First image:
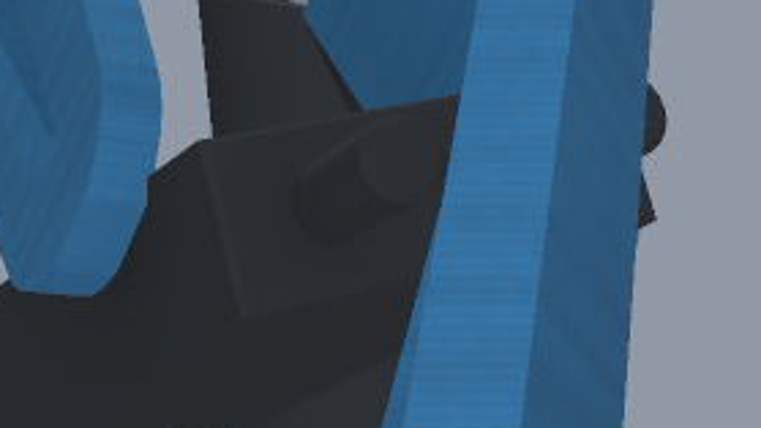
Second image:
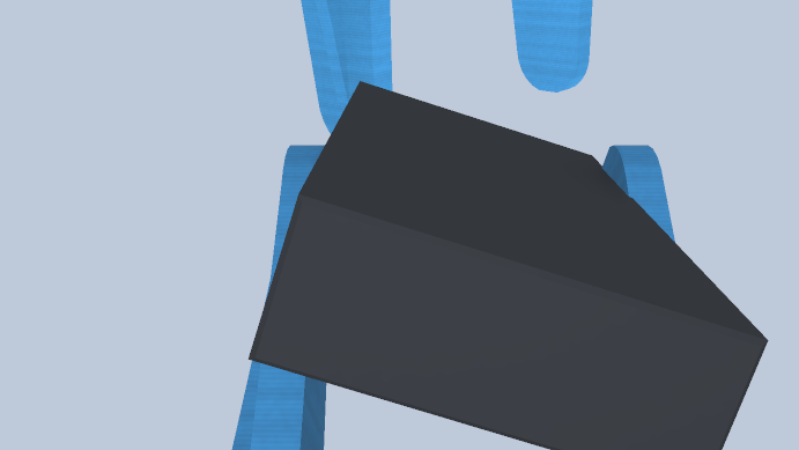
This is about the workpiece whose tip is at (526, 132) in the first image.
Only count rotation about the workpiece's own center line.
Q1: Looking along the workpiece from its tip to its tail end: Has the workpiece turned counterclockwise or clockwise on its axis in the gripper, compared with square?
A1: counterclockwise
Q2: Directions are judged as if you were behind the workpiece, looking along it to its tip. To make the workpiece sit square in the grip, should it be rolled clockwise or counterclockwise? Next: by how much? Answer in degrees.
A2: counterclockwise, 17.9°
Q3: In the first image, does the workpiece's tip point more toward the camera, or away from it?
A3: toward
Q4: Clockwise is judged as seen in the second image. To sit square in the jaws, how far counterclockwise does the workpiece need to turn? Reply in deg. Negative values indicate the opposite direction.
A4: 17.9
